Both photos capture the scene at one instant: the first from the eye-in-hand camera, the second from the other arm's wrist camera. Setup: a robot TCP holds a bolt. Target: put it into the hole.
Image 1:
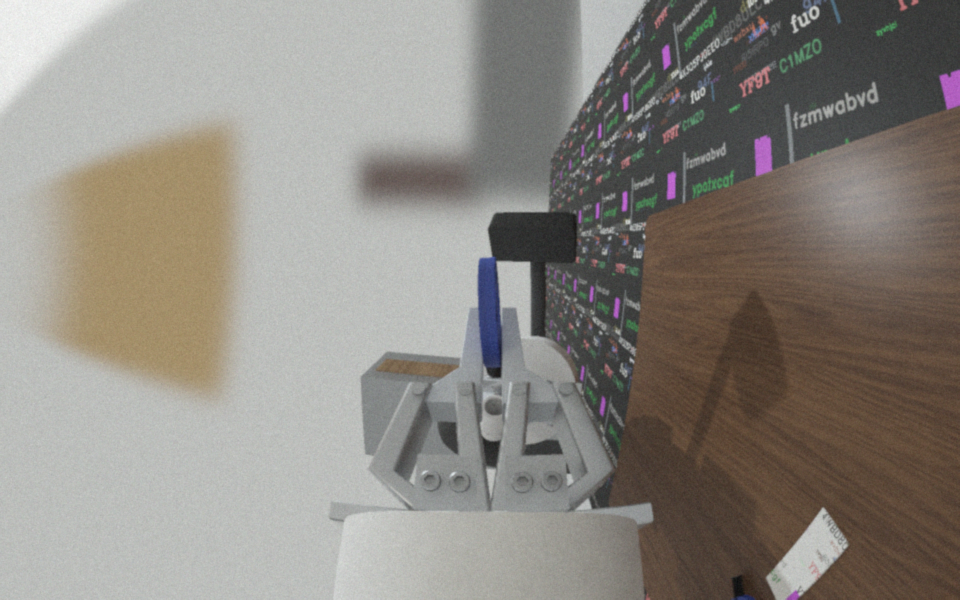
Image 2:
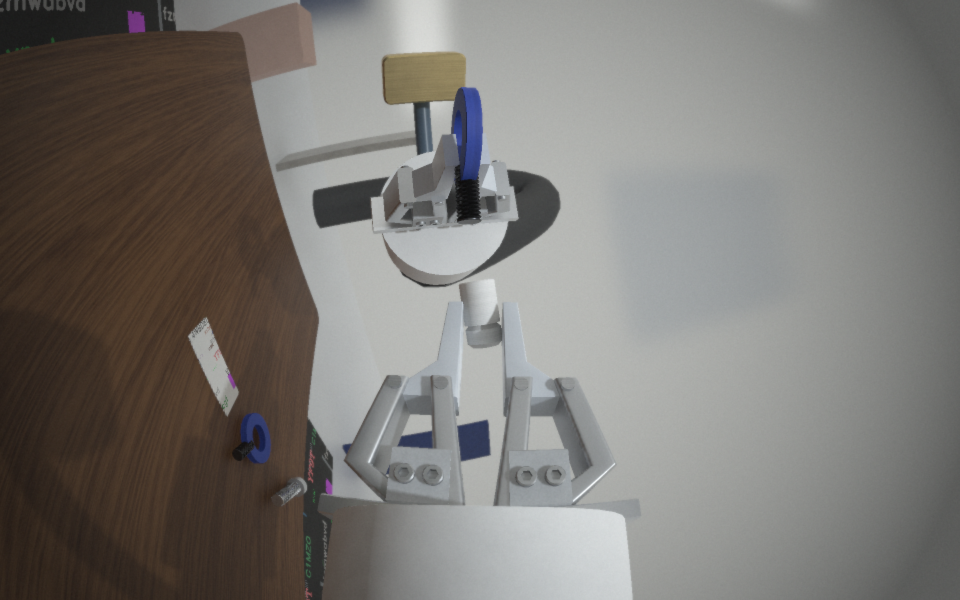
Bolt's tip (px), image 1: (497, 370)
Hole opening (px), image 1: (494, 406)
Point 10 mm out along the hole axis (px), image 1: (495, 395)
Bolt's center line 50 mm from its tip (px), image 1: (488, 285)
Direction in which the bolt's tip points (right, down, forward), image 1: [0.10, 0.74, 0.67]
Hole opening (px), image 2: (476, 281)
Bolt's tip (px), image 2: (469, 222)
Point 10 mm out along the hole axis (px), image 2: (472, 256)
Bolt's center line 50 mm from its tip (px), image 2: (463, 109)
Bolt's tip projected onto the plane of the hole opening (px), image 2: (477, 280)
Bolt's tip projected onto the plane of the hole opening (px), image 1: (495, 397)
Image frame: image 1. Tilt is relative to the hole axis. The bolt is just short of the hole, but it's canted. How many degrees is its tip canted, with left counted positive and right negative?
-5°
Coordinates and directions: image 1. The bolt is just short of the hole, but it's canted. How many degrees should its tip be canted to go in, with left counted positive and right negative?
+5°
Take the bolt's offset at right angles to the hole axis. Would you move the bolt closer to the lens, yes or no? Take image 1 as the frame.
Yes
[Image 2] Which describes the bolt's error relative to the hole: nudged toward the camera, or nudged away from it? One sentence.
It's nudged toward the camera.
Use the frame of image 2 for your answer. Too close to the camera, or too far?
Too close.
